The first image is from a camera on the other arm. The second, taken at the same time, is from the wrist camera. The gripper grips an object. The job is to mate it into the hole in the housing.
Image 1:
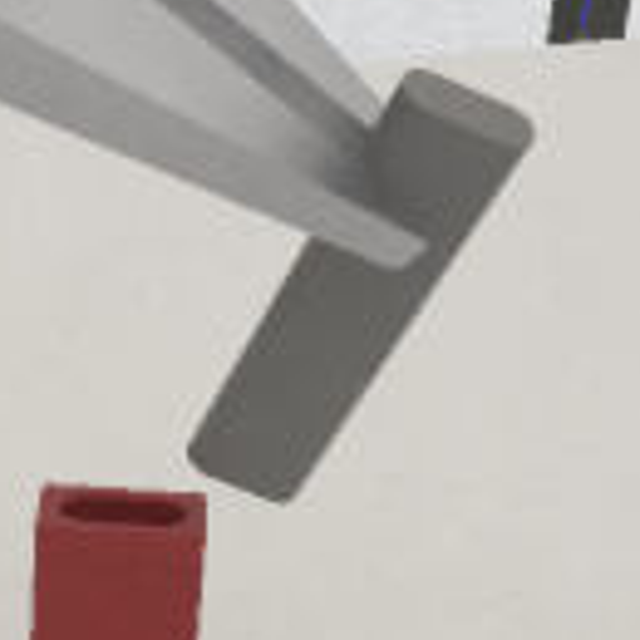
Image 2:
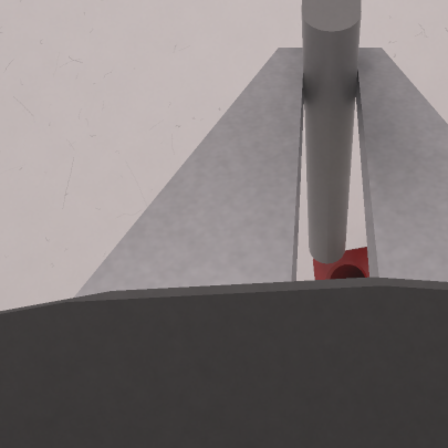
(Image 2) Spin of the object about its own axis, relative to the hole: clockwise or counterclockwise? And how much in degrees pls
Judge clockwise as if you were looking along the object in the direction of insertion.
Clockwise, 4.0 degrees
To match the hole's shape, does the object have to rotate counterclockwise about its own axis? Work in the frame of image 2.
Yes
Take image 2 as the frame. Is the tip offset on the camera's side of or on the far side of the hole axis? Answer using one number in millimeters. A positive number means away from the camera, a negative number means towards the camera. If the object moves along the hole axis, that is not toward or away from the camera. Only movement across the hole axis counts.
+5.5
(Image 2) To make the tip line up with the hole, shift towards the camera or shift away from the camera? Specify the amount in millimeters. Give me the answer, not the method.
Towards, 5.5 mm
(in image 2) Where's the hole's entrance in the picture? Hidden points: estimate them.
[349, 306]
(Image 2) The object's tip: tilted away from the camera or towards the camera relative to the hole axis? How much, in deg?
Away, 17.6 degrees
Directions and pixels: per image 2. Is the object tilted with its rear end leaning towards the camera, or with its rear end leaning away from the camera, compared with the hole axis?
Towards
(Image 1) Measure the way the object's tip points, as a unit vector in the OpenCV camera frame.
[-0.32, 0.59, 0.74]
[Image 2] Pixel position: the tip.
[327, 226]
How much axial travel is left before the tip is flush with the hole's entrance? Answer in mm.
7.4 mm
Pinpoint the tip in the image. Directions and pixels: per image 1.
[242, 469]
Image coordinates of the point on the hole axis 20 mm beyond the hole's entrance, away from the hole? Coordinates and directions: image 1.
[130, 379]
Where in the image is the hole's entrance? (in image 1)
[122, 509]
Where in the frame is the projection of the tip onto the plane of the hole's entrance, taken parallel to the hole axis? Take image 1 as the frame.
[238, 516]
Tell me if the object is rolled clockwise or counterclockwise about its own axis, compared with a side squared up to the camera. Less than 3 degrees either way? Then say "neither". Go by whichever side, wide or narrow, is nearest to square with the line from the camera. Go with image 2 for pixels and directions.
neither
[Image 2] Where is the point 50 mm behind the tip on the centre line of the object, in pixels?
[329, 76]
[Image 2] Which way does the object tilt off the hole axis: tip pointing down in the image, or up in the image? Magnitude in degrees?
Down, 24.6 degrees
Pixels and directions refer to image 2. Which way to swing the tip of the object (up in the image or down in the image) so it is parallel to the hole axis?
Up
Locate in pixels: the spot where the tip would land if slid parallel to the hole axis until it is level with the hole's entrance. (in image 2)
[338, 230]
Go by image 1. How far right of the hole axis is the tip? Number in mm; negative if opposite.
+16.8
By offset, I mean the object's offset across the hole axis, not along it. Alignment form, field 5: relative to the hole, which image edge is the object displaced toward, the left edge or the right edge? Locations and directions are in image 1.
Right edge
